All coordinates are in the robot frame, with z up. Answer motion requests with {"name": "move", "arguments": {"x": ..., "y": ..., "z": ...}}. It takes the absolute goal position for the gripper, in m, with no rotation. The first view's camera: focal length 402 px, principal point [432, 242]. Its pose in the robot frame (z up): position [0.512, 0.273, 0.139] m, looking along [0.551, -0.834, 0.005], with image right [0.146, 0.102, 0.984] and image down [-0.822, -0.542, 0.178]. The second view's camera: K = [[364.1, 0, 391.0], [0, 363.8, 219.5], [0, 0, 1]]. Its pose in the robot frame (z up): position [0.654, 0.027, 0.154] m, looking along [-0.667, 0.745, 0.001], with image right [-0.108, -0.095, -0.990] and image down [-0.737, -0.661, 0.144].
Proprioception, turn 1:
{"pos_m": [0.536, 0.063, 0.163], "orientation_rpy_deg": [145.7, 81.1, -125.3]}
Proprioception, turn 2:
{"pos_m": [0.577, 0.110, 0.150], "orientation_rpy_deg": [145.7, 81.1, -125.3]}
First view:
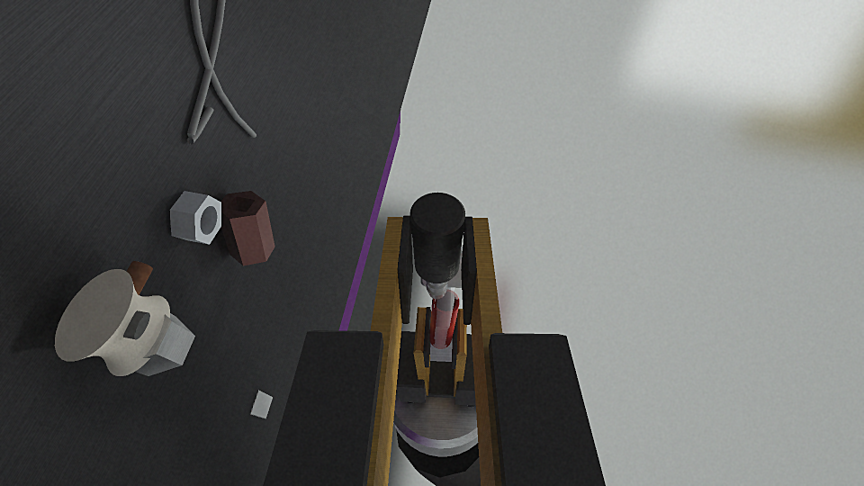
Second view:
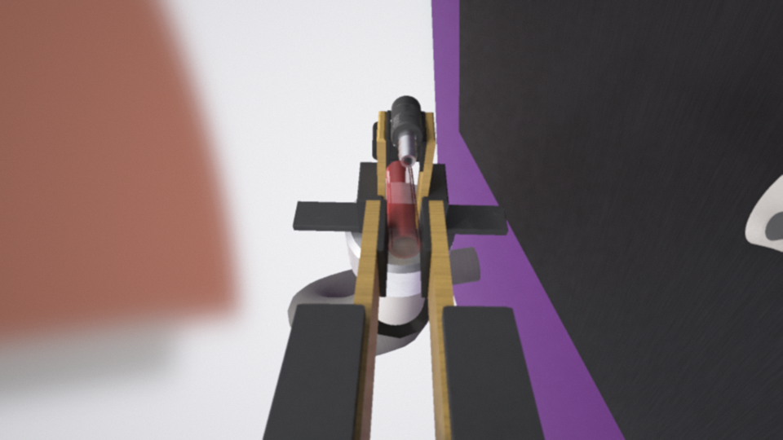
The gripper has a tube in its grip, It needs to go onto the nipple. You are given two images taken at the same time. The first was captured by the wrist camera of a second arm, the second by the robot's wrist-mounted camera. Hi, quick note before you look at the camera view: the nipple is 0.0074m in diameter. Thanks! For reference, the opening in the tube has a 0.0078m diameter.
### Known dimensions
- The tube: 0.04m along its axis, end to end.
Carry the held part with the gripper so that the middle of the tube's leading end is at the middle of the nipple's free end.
{"name": "move", "arguments": {"x": 0.577, "y": 0.115, "z": 0.146}}
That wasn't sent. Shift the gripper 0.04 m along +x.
{"name": "move", "arguments": {"x": 0.617, "y": 0.110, "z": 0.150}}
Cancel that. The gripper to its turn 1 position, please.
{"name": "move", "arguments": {"x": 0.536, "y": 0.063, "z": 0.163}}
